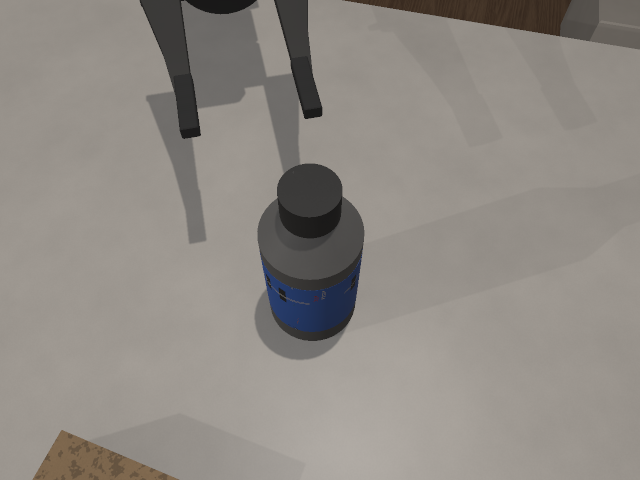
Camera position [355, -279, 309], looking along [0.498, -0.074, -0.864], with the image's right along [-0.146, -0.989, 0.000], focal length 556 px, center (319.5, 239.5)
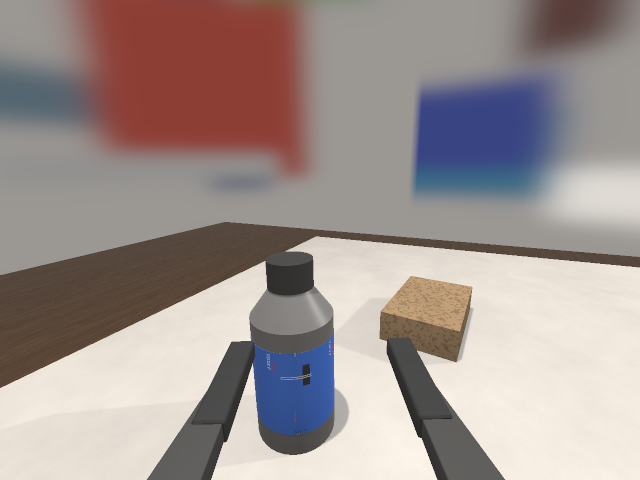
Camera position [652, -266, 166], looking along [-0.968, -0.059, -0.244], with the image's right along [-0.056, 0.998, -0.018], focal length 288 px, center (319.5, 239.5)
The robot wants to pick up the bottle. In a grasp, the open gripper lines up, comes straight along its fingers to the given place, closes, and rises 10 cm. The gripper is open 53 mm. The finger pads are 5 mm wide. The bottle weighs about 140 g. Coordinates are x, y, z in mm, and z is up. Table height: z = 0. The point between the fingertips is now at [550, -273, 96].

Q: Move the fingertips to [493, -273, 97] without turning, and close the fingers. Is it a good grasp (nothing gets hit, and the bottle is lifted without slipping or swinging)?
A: No.

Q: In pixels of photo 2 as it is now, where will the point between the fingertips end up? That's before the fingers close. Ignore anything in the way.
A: [325, 287]

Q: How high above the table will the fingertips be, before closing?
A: 97 mm

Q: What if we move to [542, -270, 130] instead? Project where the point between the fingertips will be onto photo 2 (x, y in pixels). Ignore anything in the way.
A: [328, 261]

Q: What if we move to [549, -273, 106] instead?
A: [320, 323]

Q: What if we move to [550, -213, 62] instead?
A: [464, 421]

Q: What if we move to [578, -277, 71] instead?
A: [304, 463]

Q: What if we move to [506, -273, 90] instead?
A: [325, 310]

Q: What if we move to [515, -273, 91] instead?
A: [324, 315]

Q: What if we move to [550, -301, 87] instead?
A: [254, 365]

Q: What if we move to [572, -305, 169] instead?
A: [195, 158]
